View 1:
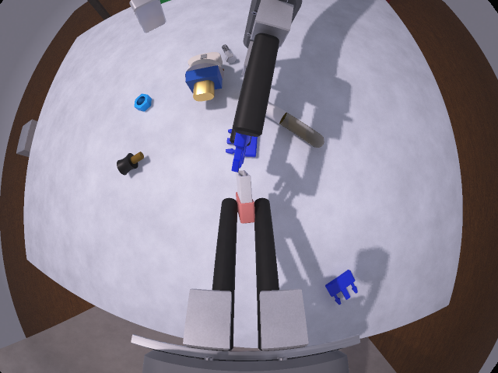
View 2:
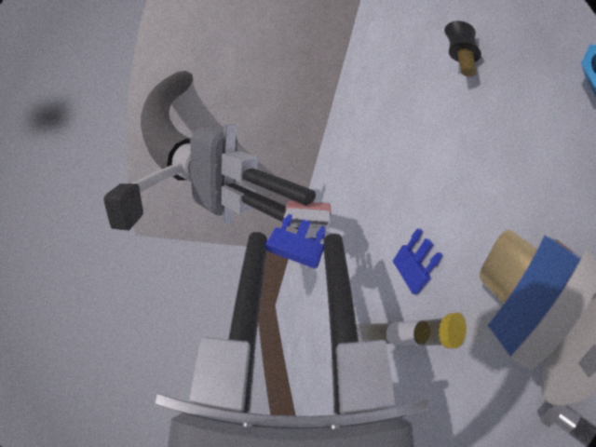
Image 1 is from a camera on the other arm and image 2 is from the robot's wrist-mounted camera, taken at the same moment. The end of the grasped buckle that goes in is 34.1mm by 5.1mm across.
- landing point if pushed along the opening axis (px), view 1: (238, 173)
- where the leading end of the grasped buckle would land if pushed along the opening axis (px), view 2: (306, 219)
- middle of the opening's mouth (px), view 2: (306, 223)
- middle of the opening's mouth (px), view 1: (242, 173)
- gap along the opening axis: 5 mm
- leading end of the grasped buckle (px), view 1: (237, 166)
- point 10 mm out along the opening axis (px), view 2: (305, 229)
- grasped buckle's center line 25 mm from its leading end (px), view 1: (243, 136)
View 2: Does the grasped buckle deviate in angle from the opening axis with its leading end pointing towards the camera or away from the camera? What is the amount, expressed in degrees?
towards, 15 degrees
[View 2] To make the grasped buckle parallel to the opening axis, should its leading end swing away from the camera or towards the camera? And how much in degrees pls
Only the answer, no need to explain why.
away, 15 degrees
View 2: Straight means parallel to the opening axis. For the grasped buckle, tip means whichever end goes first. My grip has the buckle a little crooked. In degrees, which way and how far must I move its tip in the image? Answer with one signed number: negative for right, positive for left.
9°
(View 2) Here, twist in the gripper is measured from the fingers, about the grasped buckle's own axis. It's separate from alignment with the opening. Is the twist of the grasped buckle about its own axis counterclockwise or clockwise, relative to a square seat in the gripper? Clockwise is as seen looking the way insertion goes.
clockwise
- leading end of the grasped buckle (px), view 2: (306, 222)
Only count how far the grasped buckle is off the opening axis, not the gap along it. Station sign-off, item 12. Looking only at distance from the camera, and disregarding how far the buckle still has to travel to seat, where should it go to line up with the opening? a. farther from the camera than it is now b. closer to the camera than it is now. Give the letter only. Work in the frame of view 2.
a
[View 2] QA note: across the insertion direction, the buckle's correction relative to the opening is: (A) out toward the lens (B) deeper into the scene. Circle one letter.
B
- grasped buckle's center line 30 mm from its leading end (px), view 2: (294, 249)
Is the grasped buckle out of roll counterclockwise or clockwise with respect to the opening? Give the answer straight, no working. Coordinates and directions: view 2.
clockwise
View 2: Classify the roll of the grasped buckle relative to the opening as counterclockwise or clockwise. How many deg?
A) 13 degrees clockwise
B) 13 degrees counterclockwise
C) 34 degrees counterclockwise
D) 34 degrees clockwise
A
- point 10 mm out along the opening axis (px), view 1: (241, 160)
